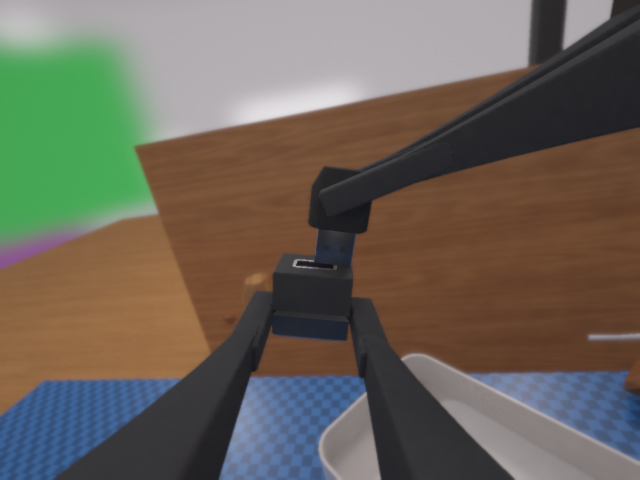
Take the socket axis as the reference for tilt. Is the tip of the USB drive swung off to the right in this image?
No.
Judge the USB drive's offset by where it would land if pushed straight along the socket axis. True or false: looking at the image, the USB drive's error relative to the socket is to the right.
True
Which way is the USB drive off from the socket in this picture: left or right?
right
